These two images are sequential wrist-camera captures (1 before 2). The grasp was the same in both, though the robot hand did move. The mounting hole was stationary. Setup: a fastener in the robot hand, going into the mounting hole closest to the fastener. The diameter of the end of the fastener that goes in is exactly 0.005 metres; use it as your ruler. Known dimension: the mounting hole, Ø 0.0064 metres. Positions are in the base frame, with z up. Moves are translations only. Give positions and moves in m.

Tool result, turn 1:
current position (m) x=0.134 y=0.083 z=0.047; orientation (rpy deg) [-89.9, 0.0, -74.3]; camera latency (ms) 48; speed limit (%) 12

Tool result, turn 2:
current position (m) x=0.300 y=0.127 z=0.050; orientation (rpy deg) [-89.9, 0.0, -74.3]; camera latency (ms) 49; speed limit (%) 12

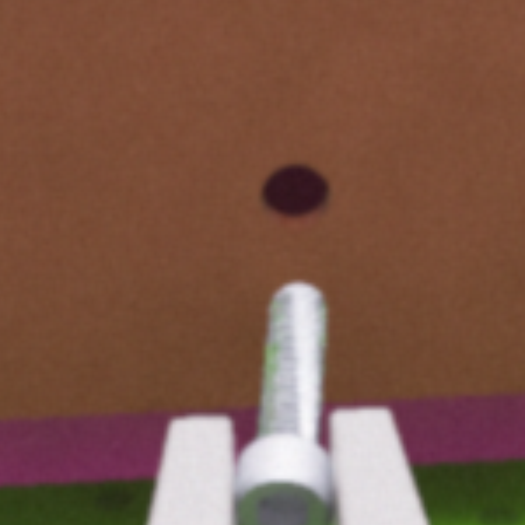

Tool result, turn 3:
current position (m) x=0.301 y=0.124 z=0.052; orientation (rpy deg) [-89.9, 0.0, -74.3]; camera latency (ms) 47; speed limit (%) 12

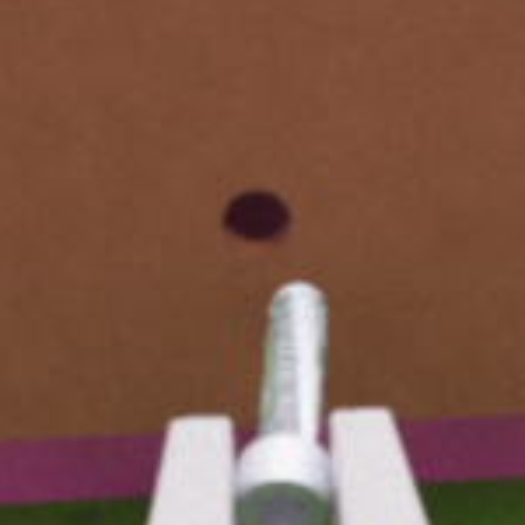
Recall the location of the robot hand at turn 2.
x=0.300 y=0.127 z=0.050
